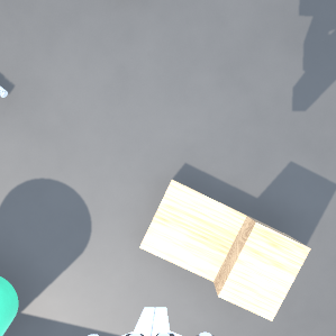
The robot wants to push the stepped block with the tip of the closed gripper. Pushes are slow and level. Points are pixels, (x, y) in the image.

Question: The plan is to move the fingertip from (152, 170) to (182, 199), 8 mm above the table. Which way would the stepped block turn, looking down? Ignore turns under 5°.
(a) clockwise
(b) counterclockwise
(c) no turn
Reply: c
